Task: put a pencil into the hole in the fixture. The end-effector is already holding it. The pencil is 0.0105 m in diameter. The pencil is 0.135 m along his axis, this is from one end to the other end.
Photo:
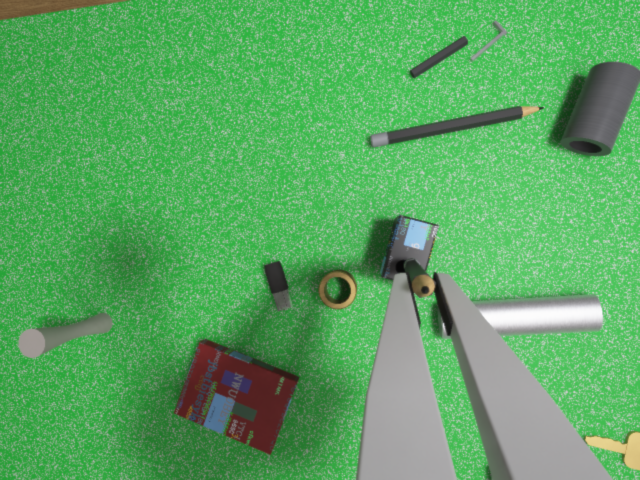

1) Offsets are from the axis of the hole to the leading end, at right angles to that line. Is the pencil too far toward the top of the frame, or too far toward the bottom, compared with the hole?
Too far toward the top
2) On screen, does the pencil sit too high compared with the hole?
Yes
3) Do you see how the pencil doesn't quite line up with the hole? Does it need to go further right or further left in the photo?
It needs to go further left.
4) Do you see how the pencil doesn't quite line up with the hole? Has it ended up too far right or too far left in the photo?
It's ended up too far right.
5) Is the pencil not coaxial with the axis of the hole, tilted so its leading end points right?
yes
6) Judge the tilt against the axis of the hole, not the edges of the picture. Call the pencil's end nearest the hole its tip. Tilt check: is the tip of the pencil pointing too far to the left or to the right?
right
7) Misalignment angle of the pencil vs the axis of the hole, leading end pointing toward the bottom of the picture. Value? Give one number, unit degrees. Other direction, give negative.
-2
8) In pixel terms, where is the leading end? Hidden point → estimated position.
x=411, y=265
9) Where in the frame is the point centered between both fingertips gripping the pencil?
x=420, y=278
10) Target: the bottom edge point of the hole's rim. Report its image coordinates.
x=403, y=275
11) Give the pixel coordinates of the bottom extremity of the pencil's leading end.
x=411, y=271
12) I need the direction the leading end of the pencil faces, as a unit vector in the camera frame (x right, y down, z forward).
[0.18, -0.01, 0.98]
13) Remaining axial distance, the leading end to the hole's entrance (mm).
Hard to tell from nearly end-on: probably 0 to 26 mm. A look from the side would help.
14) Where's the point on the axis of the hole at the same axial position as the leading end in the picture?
x=404, y=268
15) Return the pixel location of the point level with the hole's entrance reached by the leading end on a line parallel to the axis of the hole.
x=410, y=265
